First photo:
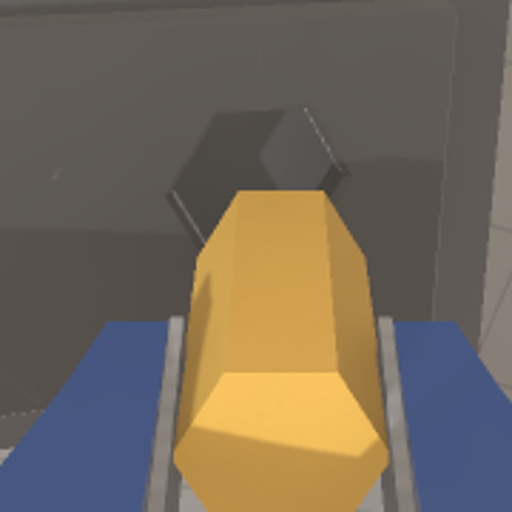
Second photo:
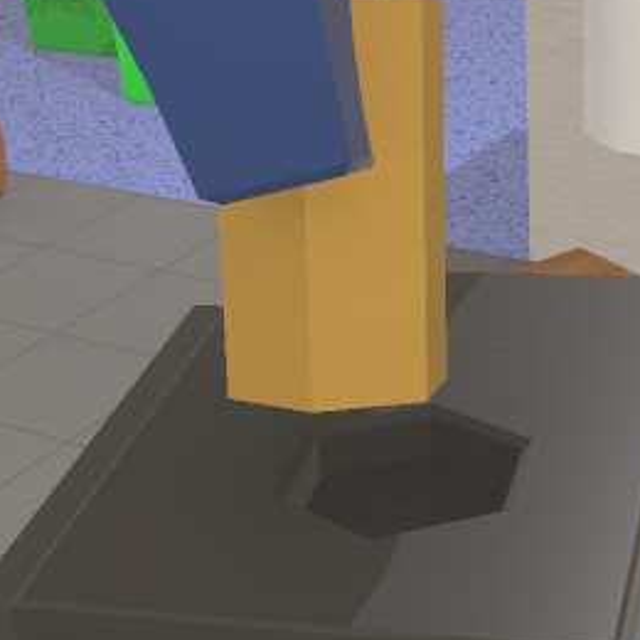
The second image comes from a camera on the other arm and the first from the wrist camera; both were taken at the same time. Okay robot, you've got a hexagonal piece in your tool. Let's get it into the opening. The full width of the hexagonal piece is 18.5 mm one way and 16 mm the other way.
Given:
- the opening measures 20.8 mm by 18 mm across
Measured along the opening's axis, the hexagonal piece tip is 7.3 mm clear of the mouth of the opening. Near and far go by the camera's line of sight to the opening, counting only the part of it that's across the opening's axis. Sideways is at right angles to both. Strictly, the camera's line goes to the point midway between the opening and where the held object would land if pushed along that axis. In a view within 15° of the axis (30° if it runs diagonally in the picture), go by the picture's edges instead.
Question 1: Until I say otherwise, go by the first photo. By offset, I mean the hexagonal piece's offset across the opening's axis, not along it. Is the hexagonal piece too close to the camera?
No.
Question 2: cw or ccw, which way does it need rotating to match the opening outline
cw
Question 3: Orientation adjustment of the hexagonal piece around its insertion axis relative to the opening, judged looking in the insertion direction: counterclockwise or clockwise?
clockwise
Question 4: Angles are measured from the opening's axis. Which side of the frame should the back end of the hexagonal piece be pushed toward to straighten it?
Right
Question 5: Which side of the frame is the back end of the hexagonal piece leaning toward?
Left
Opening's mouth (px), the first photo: (261, 186)
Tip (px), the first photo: (281, 257)
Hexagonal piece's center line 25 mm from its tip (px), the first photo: (281, 418)
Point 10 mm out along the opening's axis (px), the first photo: (285, 230)
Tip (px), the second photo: (339, 388)
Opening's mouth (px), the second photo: (404, 466)
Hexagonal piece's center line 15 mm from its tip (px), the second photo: (333, 197)
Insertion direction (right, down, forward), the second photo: [0.09, 0.82, 0.57]
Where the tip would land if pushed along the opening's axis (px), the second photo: (346, 466)
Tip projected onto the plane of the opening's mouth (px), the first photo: (264, 224)
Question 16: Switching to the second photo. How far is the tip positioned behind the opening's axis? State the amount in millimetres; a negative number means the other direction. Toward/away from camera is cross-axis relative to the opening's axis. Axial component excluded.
0.8
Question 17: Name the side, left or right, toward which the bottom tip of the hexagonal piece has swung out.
left
